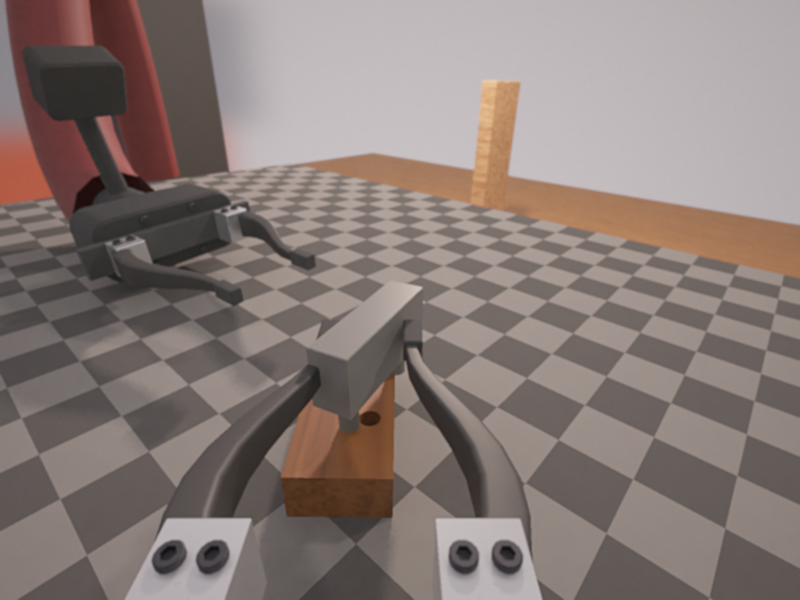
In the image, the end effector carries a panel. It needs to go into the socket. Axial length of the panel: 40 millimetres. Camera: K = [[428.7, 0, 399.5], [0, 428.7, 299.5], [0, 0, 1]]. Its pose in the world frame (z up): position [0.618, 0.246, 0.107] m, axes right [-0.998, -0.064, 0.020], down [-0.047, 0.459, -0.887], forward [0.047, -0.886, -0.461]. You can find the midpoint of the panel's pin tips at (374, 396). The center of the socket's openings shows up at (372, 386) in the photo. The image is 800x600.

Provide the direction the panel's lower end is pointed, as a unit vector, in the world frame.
[-0.02, 0.00, -1.00]
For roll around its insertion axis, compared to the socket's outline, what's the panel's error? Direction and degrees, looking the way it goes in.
Clockwise 27°
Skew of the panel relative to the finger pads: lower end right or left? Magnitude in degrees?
0°
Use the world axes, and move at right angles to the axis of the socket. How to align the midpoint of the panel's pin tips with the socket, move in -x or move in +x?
+x
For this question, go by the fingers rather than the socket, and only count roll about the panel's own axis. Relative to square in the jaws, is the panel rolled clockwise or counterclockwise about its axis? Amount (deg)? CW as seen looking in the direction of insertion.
27° clockwise
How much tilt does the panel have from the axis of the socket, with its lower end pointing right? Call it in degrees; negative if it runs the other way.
1
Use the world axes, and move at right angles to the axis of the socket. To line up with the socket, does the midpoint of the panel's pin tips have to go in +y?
no
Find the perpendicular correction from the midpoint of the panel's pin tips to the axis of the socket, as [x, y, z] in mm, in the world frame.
[1.8, -6.8, 0.0]
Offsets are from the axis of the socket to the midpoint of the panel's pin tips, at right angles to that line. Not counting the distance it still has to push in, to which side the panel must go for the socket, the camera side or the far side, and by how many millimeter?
To the far side, 7.0 mm.
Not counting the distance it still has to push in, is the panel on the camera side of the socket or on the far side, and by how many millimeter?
On the camera side, 7.0 mm.
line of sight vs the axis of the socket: 51°
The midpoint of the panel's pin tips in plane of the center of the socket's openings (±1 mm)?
yes
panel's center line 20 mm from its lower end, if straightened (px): (374, 357)
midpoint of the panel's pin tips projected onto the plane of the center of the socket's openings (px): (374, 397)
